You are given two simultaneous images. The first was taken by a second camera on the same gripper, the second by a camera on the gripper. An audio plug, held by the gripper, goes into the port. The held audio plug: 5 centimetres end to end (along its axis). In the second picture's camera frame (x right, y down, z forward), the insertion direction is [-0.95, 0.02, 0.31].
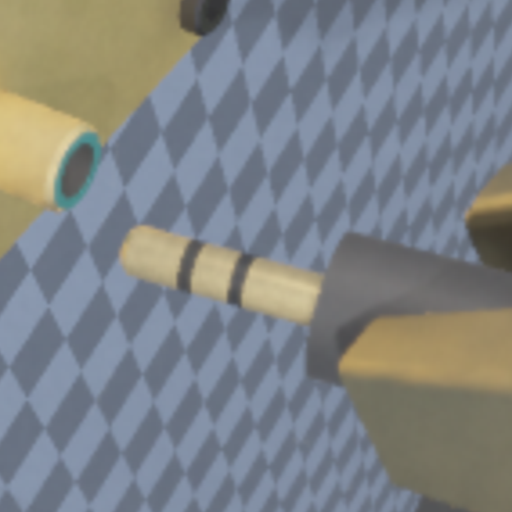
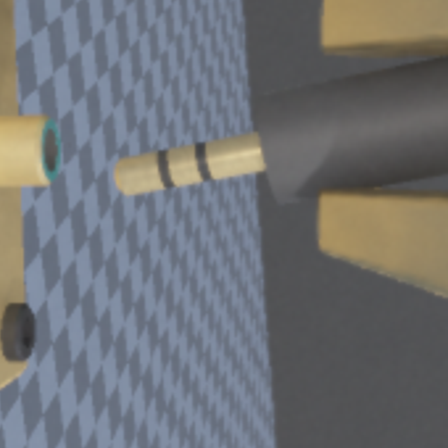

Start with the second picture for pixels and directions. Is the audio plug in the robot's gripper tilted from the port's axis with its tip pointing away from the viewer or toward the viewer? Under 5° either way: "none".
none
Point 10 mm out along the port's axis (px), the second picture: (157, 148)
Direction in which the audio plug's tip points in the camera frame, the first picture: [-0.91, -0.27, 0.32]
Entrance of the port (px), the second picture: (50, 150)
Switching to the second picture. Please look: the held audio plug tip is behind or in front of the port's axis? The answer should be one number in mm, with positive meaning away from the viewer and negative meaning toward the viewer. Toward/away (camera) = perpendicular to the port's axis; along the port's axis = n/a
2.4
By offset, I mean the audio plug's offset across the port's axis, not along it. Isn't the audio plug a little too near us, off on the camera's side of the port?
No
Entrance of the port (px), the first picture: (77, 170)
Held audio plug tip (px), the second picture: (118, 178)
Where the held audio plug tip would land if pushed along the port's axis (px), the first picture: (57, 218)
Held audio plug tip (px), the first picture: (127, 248)
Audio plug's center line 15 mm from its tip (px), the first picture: (344, 308)
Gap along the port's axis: 5.7 mm
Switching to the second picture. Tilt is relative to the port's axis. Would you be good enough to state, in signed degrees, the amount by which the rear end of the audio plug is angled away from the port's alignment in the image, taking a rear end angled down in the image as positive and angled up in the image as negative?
-10°
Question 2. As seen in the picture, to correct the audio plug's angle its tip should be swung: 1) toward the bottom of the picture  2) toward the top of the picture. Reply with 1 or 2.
2
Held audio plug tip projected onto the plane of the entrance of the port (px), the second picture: (59, 178)
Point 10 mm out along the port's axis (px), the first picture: (204, 222)
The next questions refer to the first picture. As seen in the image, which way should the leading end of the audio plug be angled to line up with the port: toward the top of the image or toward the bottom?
top
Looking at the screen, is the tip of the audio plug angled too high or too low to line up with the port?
Too low
